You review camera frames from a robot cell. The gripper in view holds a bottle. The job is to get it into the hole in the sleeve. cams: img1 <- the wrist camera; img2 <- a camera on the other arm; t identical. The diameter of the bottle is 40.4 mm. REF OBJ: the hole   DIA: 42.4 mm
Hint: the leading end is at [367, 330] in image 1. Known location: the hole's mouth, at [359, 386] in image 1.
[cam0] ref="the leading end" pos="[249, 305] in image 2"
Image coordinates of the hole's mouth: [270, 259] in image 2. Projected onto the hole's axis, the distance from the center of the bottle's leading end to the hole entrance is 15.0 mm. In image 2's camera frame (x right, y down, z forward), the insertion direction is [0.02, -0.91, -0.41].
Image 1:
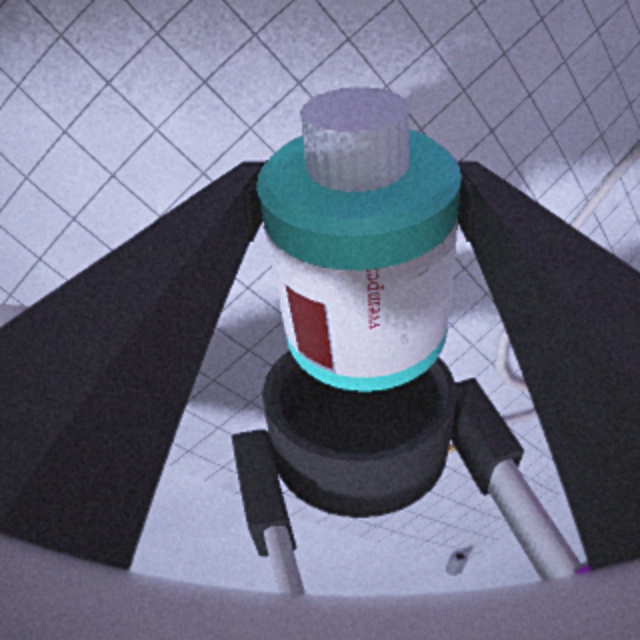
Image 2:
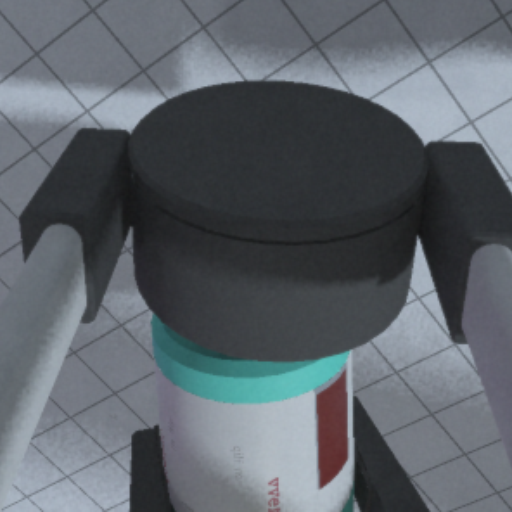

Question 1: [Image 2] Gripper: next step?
Tilt the bottle's tail end 5° left and 10° away from the camera, pivoting on its leading end. Shift the bottle 0.0037 m right and 0.0044 m toward the camera. Then guide it straight in.
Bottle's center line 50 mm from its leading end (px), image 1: [357, 158]
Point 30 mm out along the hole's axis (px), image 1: [357, 293]
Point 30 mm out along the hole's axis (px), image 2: [264, 378]
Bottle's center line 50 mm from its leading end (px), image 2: [261, 508]
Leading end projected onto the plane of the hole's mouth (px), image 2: [252, 244]
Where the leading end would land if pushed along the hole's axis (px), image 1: [367, 373]
